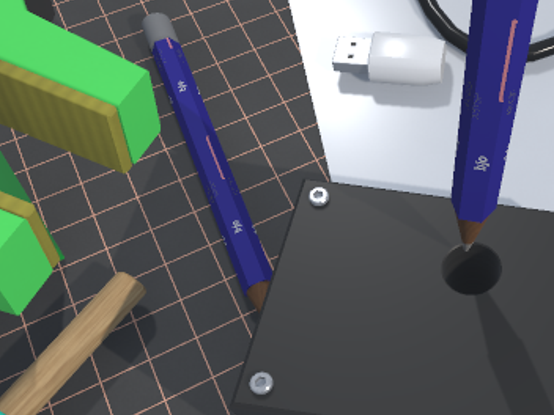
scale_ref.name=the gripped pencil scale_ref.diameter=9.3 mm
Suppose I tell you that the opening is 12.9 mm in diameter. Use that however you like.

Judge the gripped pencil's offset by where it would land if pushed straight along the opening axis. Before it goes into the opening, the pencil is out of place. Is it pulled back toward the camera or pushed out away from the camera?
Pushed out
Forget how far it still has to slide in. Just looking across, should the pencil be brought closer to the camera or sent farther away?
closer
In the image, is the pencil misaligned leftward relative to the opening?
Yes
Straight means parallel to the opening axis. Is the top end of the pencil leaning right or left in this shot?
Right.
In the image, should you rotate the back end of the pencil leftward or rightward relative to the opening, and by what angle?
Leftward, 5°
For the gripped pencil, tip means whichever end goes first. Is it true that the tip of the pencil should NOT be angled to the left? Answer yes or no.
yes
